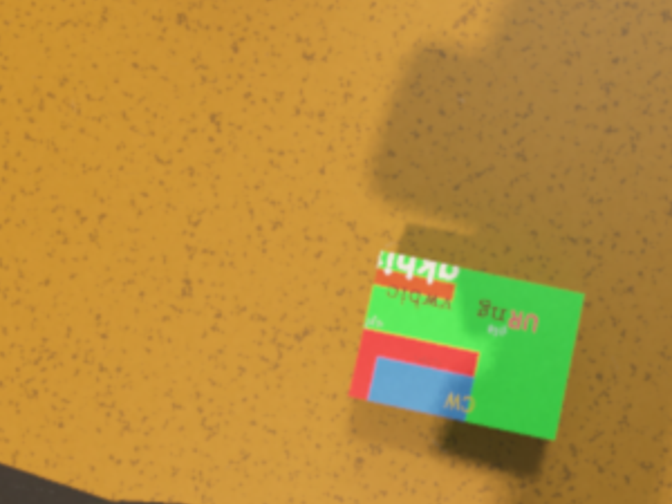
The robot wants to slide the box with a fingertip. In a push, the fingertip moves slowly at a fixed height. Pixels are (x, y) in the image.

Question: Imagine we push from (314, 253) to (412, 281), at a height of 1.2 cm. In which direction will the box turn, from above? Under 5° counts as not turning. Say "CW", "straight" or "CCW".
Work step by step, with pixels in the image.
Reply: In the image, it goes mostly right.
The center of mass is at (469, 344).
The push's line passes above the center of mass.
Pushing right, above the center of mass, turns it clockwise.
Answer: CW
